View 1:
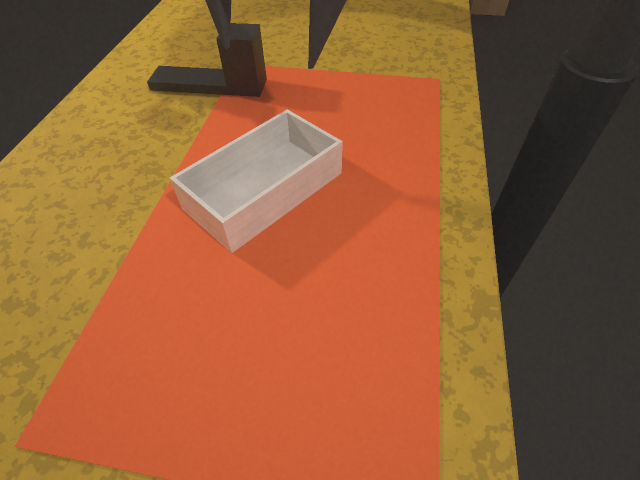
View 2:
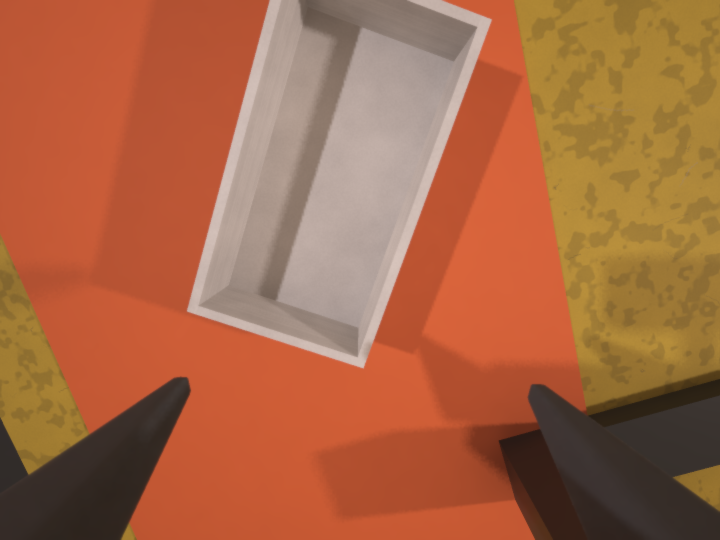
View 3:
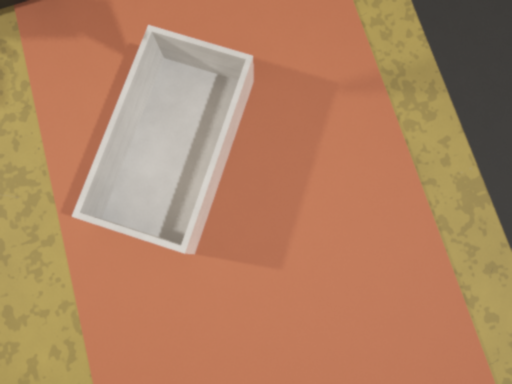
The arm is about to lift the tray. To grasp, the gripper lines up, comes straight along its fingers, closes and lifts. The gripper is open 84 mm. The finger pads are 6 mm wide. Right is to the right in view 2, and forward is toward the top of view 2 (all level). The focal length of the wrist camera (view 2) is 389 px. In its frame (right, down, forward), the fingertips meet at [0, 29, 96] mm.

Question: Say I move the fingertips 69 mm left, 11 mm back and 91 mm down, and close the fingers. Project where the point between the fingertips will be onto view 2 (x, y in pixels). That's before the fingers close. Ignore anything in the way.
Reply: [217, 316]

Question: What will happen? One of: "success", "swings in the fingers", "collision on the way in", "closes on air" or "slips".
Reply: collision on the way in
